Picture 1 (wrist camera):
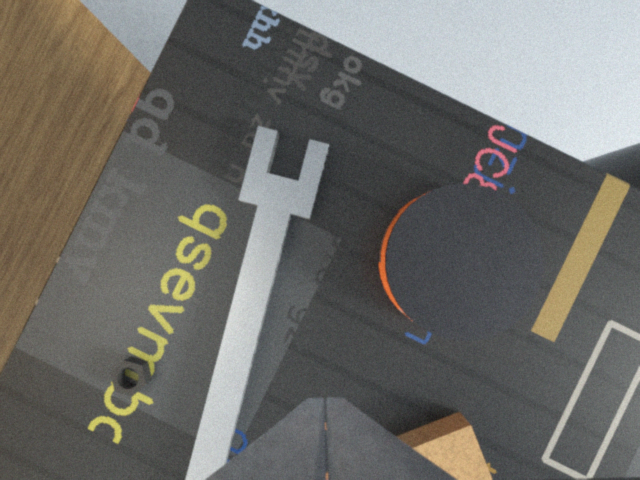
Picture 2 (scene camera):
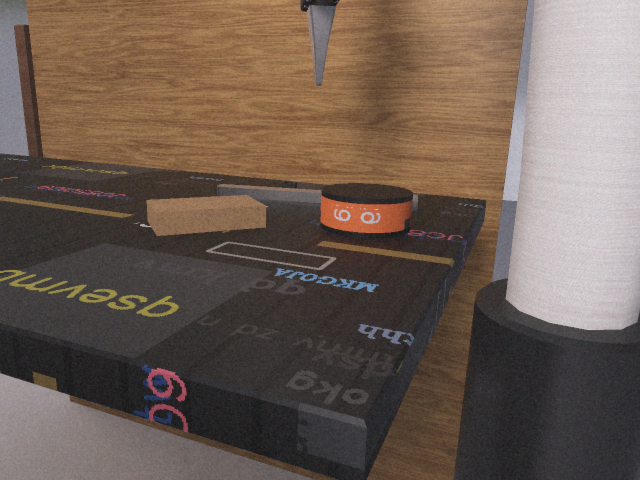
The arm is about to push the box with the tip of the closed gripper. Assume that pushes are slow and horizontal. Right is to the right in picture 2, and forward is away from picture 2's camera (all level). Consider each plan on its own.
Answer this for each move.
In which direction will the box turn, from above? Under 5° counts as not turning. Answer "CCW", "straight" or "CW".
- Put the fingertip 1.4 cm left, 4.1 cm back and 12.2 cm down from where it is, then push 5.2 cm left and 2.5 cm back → straight
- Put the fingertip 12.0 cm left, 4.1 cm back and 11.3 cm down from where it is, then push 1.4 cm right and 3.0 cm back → straight
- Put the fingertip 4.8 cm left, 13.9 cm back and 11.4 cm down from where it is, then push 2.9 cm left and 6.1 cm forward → CCW
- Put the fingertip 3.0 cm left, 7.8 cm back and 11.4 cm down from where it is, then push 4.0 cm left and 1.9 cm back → CW
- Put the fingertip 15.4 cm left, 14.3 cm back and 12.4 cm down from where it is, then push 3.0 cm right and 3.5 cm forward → straight
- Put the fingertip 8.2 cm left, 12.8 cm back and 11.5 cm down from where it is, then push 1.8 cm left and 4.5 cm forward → straight
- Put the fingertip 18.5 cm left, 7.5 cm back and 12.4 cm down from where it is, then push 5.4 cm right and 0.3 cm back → straight
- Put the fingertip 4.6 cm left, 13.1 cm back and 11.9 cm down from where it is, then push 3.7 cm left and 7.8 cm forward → CCW
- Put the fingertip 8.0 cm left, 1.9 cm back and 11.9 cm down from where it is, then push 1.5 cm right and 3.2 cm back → CW
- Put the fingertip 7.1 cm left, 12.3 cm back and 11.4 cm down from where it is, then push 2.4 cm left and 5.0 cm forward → CCW
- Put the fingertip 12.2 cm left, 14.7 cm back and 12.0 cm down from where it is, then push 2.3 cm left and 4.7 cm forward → CW
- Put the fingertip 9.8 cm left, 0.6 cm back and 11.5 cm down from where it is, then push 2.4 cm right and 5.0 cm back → CW
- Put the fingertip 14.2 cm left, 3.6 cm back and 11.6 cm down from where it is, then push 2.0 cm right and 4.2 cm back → CCW
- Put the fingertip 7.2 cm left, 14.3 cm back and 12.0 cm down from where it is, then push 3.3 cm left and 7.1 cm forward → straight
